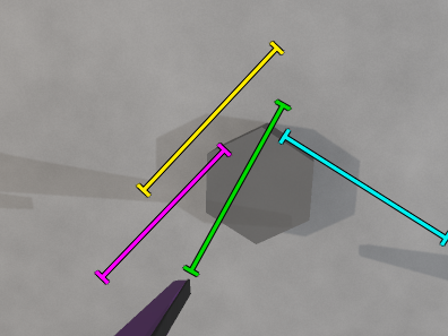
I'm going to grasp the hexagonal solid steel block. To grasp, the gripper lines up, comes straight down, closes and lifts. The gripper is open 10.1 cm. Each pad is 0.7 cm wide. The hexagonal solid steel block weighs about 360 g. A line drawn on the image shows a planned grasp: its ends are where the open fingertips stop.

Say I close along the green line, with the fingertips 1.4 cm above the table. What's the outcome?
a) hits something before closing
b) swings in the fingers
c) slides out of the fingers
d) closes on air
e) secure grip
e
